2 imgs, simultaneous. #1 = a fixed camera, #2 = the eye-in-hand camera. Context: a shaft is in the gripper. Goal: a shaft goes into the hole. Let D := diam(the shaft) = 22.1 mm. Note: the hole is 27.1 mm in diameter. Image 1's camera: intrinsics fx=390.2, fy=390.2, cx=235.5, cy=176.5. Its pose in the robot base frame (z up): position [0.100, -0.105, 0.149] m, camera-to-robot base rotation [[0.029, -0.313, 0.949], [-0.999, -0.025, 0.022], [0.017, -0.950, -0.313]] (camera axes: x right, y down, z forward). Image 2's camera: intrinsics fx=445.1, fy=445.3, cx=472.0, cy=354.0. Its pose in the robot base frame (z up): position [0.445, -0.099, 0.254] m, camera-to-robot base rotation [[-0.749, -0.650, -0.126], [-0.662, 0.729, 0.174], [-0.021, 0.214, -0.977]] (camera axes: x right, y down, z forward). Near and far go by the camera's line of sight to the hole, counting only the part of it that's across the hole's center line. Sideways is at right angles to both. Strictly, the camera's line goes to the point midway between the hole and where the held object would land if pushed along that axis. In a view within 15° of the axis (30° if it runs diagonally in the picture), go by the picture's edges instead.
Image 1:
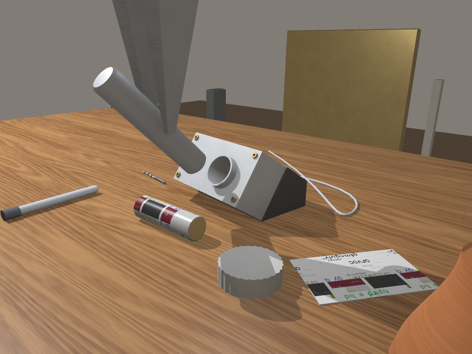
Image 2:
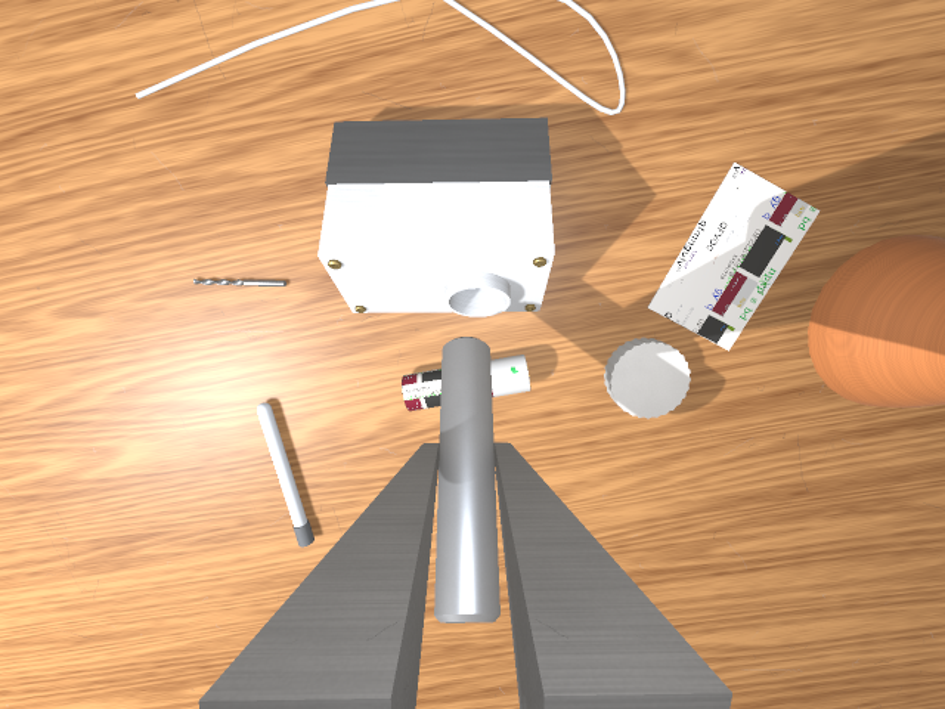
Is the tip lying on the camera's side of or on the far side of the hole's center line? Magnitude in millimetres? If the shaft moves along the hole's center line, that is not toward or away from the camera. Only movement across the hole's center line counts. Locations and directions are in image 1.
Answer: far side, 5 mm
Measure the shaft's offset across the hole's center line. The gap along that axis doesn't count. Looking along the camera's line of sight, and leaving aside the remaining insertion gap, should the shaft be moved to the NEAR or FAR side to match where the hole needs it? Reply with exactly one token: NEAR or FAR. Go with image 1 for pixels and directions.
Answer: NEAR
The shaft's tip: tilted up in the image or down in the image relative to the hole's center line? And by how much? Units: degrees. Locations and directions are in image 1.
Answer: down, 11 degrees
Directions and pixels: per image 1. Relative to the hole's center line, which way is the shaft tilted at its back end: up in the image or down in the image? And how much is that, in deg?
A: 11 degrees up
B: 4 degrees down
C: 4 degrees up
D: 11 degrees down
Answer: A
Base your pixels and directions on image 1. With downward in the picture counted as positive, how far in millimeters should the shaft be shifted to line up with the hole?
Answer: -5 mm
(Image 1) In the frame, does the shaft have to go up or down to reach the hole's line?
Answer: It has to go up in the frame.
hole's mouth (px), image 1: (218, 169)
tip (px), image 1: (196, 164)
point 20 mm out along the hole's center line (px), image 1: (203, 161)
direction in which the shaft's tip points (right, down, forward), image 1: [0.52, 0.52, 0.67]
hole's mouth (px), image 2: (477, 302)
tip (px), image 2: (466, 347)
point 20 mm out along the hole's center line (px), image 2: (477, 342)
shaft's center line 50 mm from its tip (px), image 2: (466, 452)
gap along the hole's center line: 21 mm
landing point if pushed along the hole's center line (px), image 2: (466, 307)
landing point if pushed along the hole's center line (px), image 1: (212, 173)
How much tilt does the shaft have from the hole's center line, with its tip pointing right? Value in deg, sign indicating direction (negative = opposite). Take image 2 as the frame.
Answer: -1
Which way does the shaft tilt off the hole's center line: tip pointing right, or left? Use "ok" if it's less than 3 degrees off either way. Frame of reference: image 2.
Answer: ok
